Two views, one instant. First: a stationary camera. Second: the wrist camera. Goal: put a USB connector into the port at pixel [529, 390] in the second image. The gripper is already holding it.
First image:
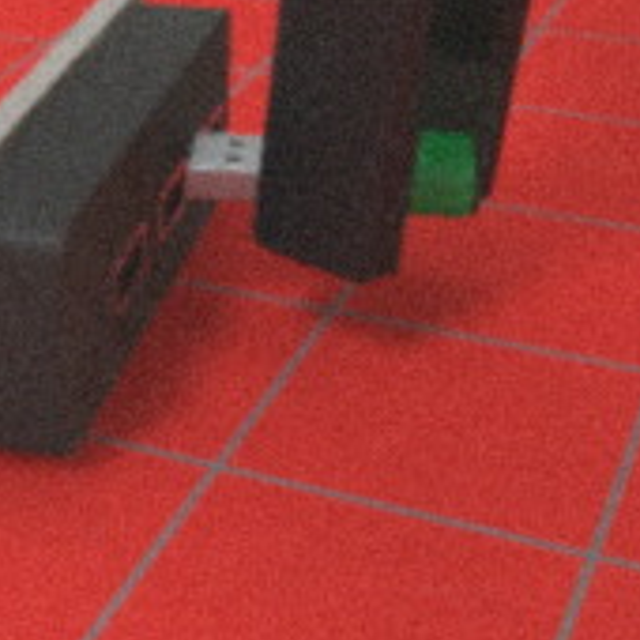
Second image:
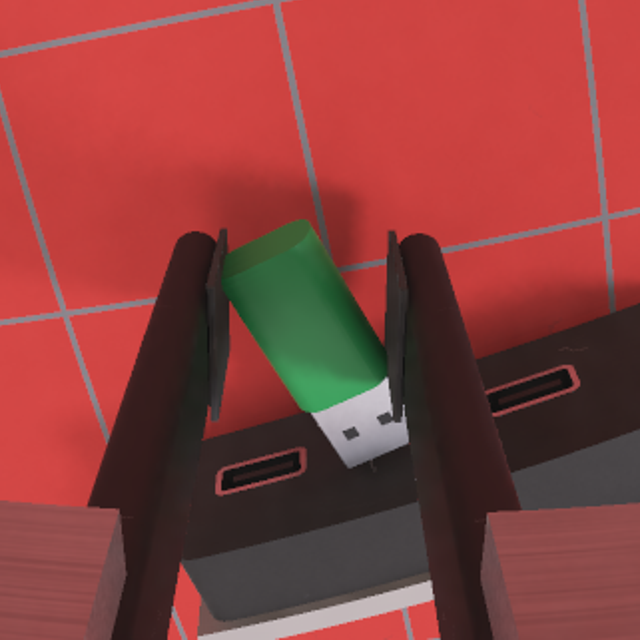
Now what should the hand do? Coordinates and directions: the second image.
Tilt the USB connector's back end 9 degrees right, pivoting on its leading end. Shift the USB connector 22.2 mm right and 3.4 mm to the far side. Then push it straight in.
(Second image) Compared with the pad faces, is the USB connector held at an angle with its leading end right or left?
Right
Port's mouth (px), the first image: [130, 267]
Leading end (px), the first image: [191, 165]
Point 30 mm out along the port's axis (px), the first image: [376, 296]
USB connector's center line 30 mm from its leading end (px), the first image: [423, 173]
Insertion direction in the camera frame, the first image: [-0.95, -0.13, 0.29]
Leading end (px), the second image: [385, 444]
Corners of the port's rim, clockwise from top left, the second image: [485, 394], [566, 367], [574, 386], [491, 414]
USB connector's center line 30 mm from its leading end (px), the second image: [283, 284]
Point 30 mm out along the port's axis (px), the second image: [475, 217]
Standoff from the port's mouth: 2.1 mm
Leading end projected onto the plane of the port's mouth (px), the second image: [389, 455]
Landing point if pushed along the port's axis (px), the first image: [175, 163]
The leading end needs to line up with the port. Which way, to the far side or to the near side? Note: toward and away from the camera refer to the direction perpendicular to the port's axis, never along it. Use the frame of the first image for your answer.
Near side
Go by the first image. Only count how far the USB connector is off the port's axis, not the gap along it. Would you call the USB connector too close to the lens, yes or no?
No
